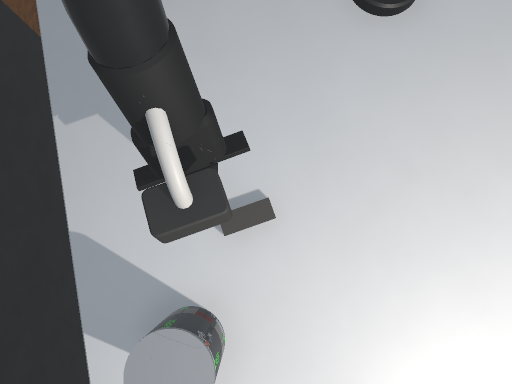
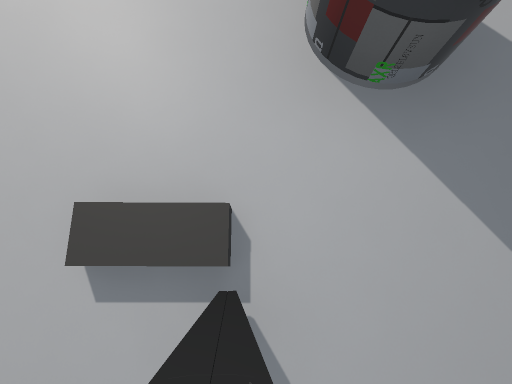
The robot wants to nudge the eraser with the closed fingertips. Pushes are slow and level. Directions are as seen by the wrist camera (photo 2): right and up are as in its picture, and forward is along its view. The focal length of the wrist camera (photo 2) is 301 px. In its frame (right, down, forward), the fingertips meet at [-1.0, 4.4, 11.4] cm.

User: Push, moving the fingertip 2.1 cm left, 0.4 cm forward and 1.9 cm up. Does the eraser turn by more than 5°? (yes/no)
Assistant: yes

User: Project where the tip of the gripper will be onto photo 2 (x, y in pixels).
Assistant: [176, 255]
